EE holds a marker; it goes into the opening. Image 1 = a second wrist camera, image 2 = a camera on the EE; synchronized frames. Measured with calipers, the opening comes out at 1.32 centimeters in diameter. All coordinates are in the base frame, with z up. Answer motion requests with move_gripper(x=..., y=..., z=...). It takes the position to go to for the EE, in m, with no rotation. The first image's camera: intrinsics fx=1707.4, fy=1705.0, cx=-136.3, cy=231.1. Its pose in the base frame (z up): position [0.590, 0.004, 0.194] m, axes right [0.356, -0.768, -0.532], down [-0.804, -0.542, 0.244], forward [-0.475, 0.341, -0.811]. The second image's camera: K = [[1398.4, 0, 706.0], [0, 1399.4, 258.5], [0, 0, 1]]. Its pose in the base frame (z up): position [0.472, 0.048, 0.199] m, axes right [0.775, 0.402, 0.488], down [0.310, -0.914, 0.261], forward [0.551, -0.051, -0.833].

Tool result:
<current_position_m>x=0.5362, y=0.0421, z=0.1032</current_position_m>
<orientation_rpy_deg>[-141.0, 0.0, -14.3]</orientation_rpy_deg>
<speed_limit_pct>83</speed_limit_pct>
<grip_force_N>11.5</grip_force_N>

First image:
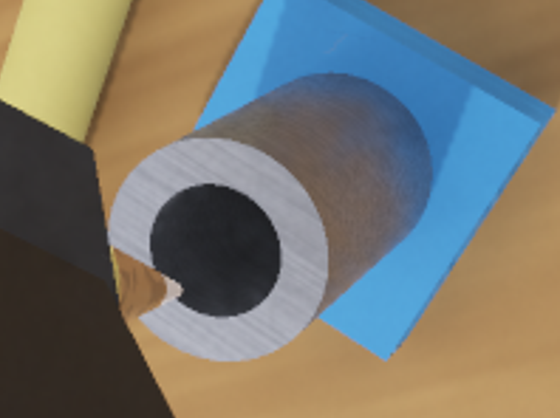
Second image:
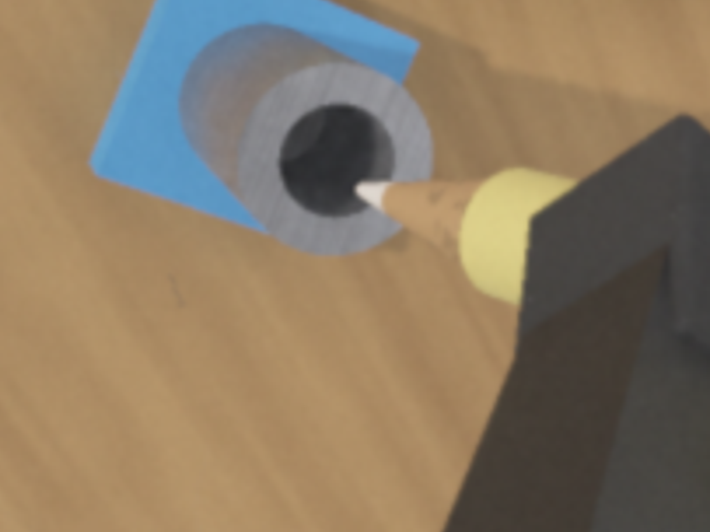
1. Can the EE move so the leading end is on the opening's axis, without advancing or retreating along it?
move_gripper(x=0.5364, y=0.0430, z=0.1032)
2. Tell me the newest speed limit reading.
83%
